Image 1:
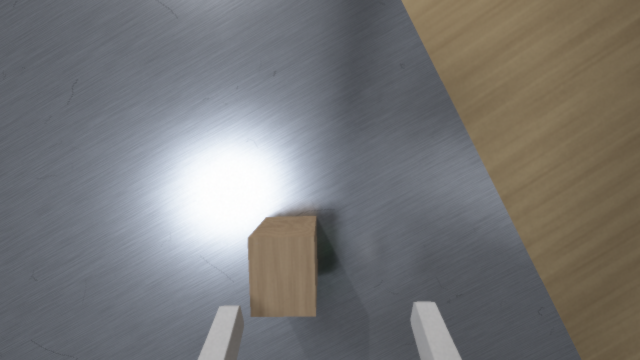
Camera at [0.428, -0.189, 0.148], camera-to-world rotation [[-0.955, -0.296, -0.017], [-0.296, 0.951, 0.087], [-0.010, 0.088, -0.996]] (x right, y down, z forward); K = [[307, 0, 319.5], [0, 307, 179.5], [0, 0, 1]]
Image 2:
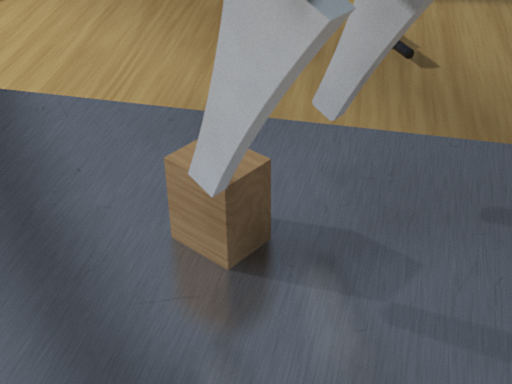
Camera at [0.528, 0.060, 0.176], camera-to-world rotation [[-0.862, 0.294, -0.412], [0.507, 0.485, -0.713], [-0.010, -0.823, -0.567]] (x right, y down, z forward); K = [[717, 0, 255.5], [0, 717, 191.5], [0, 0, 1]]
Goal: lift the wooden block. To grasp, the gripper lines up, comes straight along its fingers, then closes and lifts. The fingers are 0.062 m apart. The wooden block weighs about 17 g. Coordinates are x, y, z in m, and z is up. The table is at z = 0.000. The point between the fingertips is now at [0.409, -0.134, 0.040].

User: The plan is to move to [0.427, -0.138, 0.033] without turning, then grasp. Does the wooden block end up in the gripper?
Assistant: Yes
